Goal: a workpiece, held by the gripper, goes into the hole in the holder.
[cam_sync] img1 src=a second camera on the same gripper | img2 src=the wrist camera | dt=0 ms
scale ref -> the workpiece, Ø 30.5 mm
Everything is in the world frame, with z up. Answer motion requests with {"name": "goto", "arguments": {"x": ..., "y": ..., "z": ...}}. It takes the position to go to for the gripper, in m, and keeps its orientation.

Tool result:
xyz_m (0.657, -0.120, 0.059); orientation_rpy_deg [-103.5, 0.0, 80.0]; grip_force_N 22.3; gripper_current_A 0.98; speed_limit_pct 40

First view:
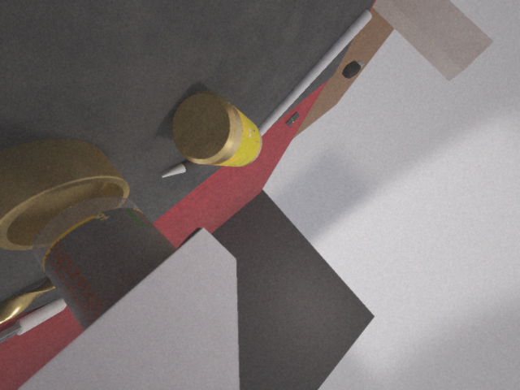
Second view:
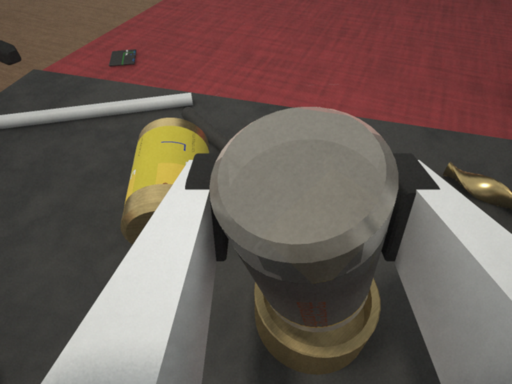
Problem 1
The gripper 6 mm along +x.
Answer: {"name": "goto", "arguments": {"x": 0.663, "y": -0.120, "z": 0.059}}
